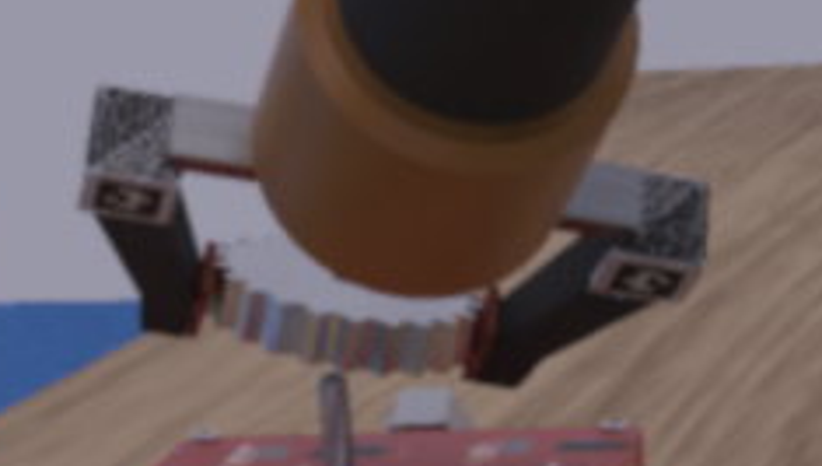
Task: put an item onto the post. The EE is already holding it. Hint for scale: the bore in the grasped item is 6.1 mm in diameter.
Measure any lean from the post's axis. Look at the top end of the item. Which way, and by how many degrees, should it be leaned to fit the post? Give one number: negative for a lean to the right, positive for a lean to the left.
+14°

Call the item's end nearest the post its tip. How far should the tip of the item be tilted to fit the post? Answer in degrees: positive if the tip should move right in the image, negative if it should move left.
+14°

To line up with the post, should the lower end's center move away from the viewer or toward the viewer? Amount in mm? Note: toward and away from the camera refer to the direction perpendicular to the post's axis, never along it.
Hard to tell from this view: probably between 8 mm toward and 7 mm away. I'd look again from closer, or from another side.

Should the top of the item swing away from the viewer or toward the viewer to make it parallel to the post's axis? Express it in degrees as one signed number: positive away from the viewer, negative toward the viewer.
8

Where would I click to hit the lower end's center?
(337,328)

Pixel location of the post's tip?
(332,373)

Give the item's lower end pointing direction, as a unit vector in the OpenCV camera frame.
[-0.16, 0.95, 0.26]

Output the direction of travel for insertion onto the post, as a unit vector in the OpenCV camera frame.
[0.08, 0.99, 0.12]

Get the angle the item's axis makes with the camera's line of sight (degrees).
73

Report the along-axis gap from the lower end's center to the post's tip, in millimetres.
8

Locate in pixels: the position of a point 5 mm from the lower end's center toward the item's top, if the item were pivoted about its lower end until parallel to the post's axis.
(335,303)

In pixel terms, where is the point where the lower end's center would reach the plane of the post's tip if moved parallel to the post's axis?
(340,369)
